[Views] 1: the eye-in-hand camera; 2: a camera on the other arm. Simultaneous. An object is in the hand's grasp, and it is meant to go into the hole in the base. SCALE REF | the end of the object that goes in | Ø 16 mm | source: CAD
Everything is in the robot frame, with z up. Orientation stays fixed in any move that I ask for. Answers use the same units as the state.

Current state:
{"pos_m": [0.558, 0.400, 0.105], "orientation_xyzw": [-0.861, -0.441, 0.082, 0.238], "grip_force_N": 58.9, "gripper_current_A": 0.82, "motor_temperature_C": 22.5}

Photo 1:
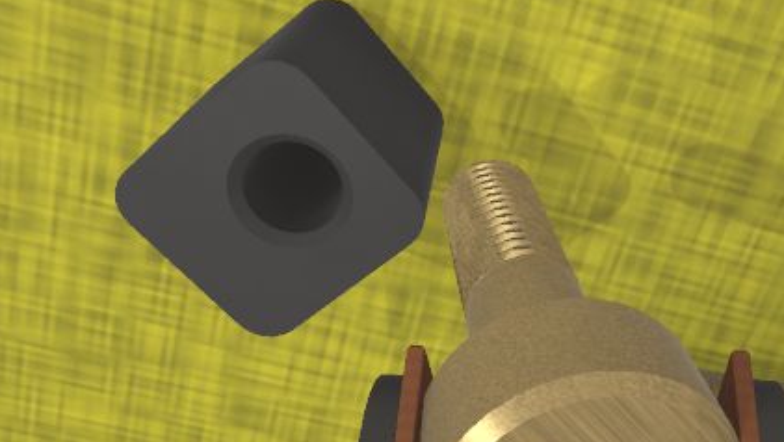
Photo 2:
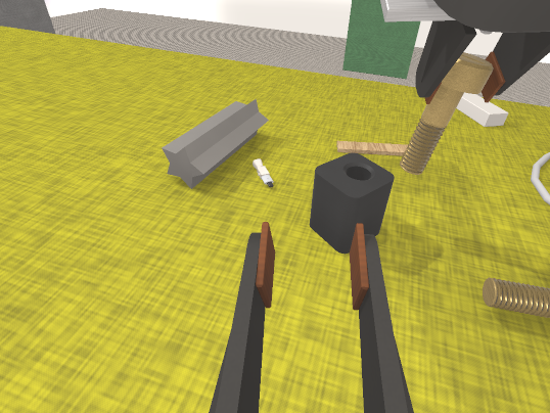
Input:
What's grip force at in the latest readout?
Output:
58.9 N
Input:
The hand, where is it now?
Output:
[0.558, 0.400, 0.105]
